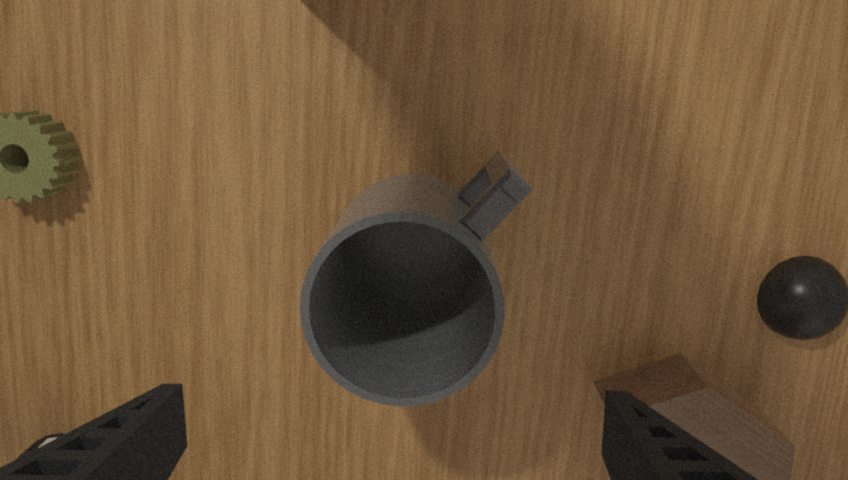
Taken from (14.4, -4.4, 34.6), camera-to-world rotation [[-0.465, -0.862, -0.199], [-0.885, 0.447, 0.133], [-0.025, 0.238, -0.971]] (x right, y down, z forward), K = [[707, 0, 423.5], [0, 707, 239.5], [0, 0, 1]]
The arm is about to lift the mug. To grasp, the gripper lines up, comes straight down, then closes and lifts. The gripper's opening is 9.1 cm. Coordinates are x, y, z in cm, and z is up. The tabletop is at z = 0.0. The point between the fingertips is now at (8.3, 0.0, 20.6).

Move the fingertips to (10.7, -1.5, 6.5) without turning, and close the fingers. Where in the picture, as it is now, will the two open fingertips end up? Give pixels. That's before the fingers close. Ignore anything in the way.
(307, 183) and (533, 185)

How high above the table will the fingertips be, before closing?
6.5 cm

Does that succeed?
Yes

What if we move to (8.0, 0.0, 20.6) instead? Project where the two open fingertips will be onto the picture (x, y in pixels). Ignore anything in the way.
(191, 424) and (608, 431)

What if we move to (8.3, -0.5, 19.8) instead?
(217, 388) and (616, 394)

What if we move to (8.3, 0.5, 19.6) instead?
(180, 404) and (573, 411)

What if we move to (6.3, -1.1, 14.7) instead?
(319, 359) and (620, 364)

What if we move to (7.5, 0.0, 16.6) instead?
(251, 368) and (582, 373)

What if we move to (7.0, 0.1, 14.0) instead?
(277, 349) and (569, 353)
